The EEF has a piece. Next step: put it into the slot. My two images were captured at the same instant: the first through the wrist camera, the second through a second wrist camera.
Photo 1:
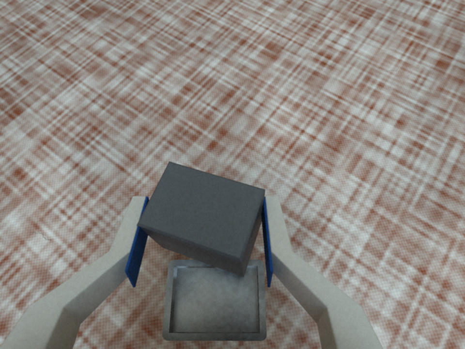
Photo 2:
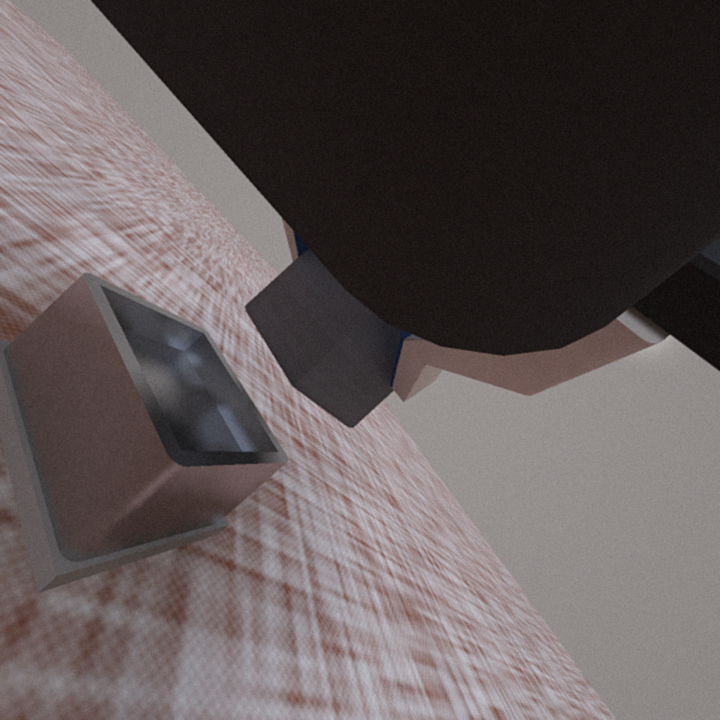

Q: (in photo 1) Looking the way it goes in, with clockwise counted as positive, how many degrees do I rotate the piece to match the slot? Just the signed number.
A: -19

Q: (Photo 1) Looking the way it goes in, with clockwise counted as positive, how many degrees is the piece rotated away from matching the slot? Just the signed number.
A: +19

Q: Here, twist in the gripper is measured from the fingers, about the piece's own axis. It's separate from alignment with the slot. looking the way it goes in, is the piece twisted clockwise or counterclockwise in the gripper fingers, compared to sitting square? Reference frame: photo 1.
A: clockwise

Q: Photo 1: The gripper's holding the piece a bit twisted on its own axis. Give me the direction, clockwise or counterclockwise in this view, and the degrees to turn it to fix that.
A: Counterclockwise, 20°

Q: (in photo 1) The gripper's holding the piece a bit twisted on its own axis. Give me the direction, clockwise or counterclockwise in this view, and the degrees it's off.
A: Clockwise, 20°

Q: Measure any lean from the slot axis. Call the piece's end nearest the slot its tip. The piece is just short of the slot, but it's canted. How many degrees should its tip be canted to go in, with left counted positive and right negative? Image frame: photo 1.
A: +2°

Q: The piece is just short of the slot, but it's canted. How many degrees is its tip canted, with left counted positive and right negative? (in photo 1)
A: -2°

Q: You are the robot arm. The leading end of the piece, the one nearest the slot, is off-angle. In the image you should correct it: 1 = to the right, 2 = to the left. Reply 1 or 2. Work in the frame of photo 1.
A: 2

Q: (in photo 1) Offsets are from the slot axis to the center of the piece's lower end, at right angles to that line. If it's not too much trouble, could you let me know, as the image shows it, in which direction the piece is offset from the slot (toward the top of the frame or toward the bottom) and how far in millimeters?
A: Toward the top of the frame, 27.3 mm

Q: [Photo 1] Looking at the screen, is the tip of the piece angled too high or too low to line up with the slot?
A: Too low
